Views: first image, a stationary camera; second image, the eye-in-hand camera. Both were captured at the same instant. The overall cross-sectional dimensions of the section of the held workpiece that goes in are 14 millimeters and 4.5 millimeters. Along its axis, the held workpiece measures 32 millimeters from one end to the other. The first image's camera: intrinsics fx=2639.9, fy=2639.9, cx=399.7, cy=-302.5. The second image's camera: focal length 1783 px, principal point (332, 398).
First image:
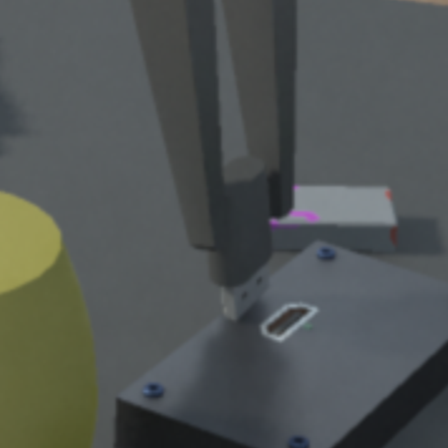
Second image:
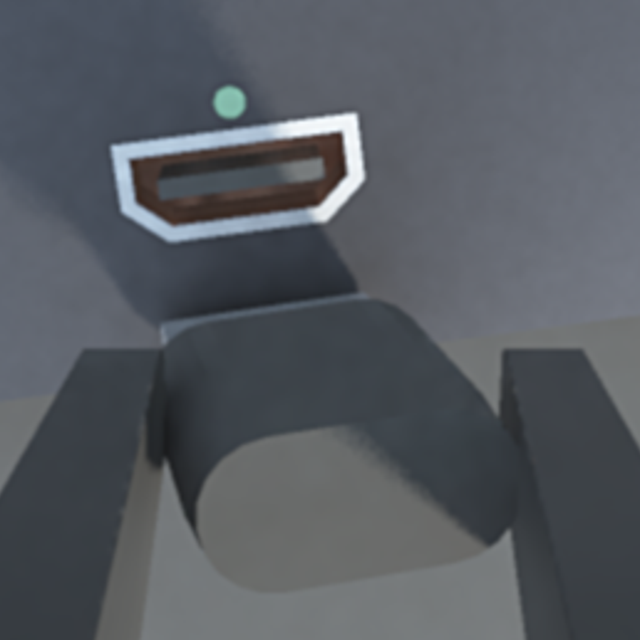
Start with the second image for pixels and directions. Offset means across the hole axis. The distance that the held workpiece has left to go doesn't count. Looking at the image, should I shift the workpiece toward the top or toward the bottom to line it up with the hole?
Shift it toward the top of the image.

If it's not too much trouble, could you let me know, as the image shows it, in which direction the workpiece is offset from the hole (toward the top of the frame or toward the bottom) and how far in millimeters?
Toward the bottom of the frame, 11 mm

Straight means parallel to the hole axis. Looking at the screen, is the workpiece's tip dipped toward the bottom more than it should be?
No

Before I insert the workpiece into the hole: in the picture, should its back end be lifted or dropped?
Lifted

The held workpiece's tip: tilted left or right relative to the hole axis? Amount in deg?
left, 8 degrees
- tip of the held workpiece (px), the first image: (244, 301)
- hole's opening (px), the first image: (286, 320)
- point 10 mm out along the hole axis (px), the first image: (289, 279)
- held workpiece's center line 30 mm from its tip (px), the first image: (234, 184)
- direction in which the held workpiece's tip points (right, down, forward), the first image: [0.05, 0.93, 0.36]
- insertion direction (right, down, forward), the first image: [-0.07, 0.96, 0.28]
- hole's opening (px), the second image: (241, 180)
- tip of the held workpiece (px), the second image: (266, 338)
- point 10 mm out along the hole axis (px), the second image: (240, 203)
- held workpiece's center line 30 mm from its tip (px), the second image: (355, 489)
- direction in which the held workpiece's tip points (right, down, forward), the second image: [-0.19, -0.30, 0.94]
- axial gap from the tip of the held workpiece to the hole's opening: 0.001 m
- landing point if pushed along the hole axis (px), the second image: (266, 334)
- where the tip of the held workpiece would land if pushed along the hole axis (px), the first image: (244, 306)
